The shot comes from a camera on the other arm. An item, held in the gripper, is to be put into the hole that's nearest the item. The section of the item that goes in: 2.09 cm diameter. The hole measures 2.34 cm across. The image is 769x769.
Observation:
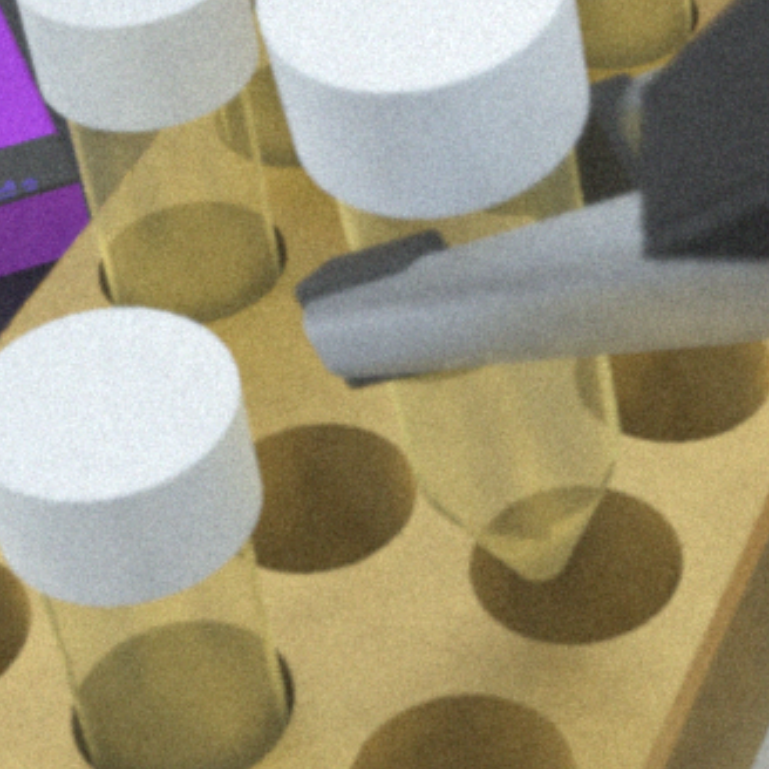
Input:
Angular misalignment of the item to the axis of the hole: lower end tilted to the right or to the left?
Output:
Right

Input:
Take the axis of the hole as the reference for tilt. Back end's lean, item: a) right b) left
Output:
b

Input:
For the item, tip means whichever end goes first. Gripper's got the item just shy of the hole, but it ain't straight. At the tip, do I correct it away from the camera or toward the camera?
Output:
Toward

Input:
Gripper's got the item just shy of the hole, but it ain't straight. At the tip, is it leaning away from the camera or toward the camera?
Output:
Away

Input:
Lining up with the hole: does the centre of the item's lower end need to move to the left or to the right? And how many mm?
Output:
Right, 3.7 mm

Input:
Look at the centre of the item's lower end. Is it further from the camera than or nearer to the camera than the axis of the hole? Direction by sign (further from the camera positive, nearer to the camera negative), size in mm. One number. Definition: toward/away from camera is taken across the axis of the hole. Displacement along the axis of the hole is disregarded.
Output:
-4.8

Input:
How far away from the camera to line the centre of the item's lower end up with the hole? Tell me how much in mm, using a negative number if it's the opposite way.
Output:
+4.8

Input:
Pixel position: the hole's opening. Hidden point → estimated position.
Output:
(576, 563)

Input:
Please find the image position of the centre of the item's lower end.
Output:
(540, 560)

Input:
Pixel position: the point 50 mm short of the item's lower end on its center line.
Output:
(467, 232)

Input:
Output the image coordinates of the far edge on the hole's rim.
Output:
(568, 486)

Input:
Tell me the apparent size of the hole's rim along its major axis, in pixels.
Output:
215 px

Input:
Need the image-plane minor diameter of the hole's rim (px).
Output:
159 px

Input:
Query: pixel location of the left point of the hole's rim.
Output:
(468, 572)

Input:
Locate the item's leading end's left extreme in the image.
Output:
(516, 563)

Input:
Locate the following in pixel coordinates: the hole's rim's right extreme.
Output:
(683, 553)

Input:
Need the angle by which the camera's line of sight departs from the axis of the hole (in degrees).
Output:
42.3°

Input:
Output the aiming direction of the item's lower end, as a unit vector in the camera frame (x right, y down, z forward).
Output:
[0.11, 0.59, 0.80]

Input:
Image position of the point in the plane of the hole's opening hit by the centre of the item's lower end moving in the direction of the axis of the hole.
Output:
(544, 599)

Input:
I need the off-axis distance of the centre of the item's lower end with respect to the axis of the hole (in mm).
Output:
6.1 mm
